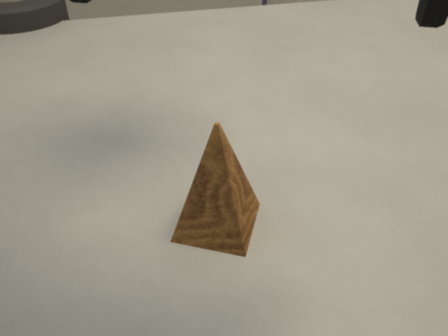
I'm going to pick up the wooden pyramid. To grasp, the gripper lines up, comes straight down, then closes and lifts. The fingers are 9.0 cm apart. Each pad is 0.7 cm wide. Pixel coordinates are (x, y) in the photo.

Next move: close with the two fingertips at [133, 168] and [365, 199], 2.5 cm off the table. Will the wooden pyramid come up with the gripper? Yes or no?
Yes
